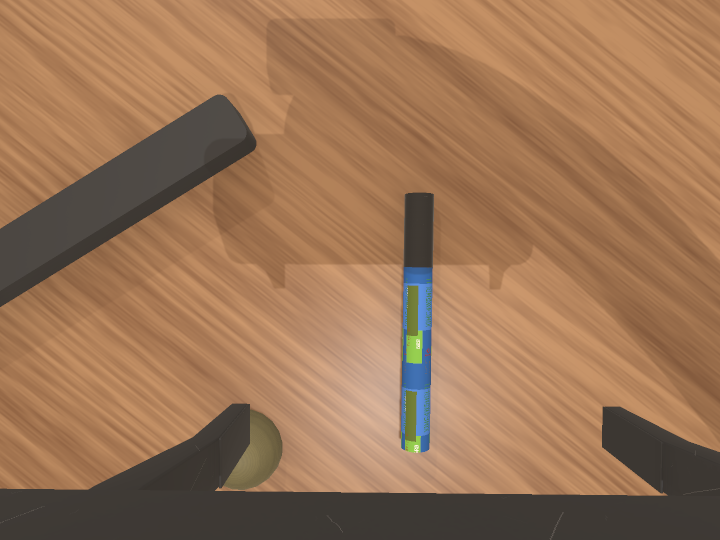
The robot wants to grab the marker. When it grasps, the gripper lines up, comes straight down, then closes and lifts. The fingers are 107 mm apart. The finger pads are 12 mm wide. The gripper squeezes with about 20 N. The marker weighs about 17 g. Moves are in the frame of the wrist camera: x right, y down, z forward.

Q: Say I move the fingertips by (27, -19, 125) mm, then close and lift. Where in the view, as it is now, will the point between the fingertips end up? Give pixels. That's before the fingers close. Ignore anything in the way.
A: (443, 320)

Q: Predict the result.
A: It's held firmly, and lifts cleanly.

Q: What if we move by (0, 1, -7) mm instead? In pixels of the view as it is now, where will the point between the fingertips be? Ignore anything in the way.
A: (428, 436)

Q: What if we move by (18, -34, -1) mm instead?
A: (486, 313)

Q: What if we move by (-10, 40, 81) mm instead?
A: (381, 454)

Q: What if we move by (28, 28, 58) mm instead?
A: (472, 446)
